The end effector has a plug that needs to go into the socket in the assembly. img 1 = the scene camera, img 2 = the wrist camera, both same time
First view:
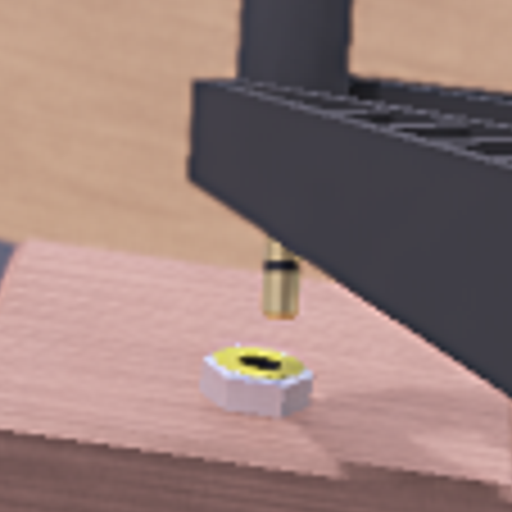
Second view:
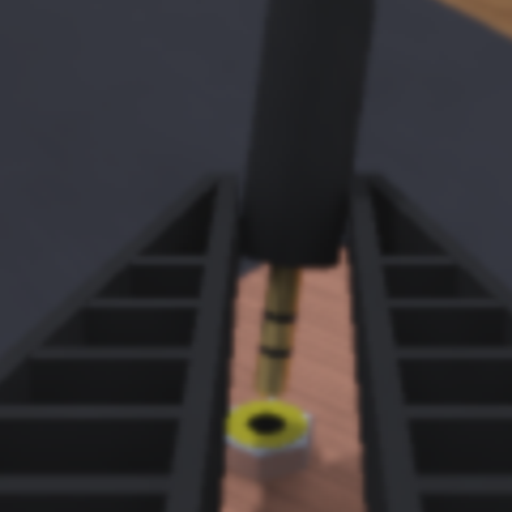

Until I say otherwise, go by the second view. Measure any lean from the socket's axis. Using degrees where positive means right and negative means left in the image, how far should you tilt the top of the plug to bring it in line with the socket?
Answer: -8°
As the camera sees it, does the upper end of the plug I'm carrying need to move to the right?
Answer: No
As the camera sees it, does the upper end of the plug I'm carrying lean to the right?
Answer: Yes
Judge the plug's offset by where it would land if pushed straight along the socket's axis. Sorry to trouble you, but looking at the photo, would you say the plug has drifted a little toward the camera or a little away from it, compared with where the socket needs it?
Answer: toward
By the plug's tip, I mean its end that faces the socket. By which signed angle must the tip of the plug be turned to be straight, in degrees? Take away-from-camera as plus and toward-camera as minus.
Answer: +18°
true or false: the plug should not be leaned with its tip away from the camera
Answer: false
